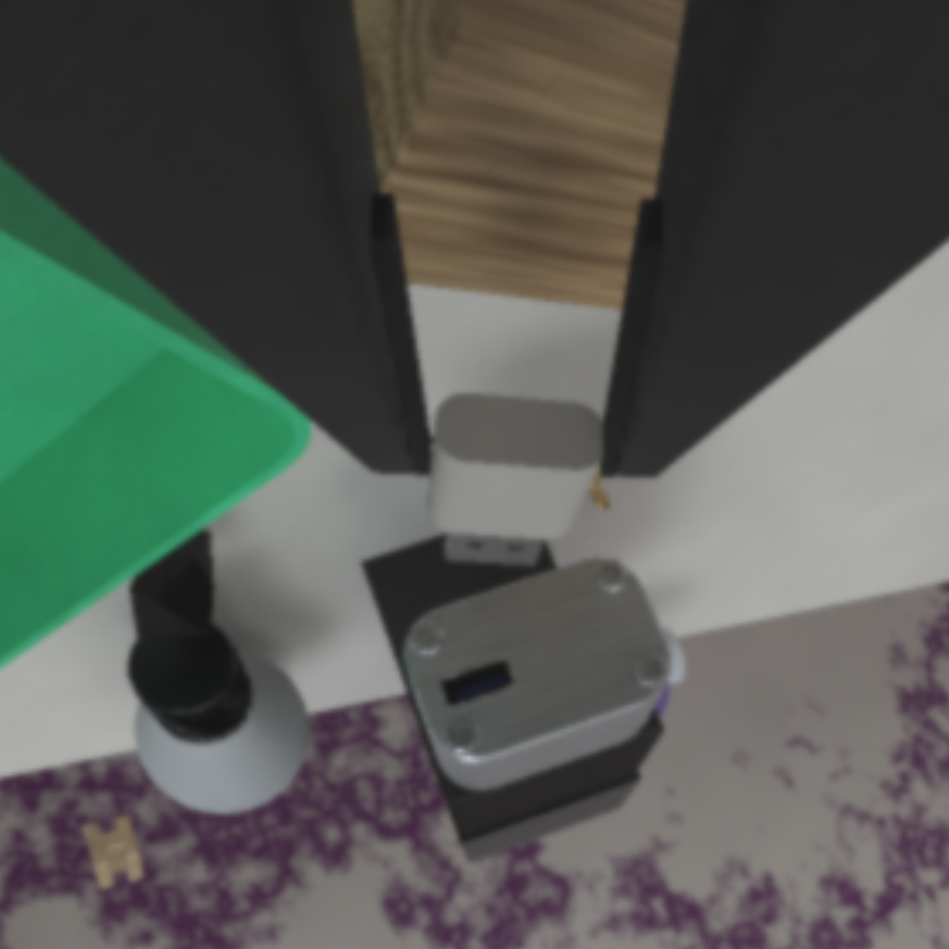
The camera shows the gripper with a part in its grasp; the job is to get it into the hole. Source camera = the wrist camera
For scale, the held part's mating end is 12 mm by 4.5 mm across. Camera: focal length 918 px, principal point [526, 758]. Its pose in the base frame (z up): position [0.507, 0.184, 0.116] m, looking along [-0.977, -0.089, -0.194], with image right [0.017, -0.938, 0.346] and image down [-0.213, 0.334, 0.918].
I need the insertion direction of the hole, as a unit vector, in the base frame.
[-1.00, 0.00, 0.00]
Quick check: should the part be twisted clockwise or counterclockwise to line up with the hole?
counterclockwise
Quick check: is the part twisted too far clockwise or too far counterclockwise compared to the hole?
clockwise
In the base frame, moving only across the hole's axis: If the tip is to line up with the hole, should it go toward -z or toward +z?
+z
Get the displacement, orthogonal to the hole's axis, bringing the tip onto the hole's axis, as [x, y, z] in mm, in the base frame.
[0.0, 5.0, 3.8]
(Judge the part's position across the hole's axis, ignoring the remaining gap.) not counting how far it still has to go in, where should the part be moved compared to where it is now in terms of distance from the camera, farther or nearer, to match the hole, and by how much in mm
nearer, 5 mm
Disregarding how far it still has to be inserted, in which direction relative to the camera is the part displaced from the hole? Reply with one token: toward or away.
away
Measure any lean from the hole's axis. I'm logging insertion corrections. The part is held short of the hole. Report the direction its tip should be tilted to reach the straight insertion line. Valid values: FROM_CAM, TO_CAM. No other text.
TO_CAM
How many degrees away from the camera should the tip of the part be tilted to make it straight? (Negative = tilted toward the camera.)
-3°
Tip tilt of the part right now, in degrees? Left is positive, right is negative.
+7°
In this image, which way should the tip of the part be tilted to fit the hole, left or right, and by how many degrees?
Right, 7 degrees
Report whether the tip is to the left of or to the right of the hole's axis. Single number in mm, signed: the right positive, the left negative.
4
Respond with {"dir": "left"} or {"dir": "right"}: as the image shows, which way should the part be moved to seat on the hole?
{"dir": "left"}
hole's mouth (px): [477, 682]
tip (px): [490, 547]
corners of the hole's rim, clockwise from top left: [439, 681], [505, 658], [514, 684], [449, 706]
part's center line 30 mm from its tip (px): [521, 431]
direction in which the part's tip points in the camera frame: [-0.14, 0.17, 0.97]
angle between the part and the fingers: 8 degrees
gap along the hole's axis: 45 mm
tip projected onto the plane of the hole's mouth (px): [496, 654]
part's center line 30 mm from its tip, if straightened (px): [484, 420]
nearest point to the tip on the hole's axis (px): [465, 584]
